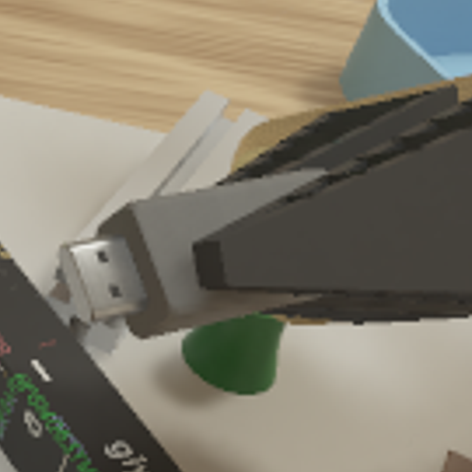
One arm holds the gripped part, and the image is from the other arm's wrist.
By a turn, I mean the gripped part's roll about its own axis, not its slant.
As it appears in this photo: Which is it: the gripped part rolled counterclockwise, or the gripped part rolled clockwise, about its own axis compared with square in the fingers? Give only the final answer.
Counterclockwise
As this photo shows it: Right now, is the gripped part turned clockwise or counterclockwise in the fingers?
Counterclockwise
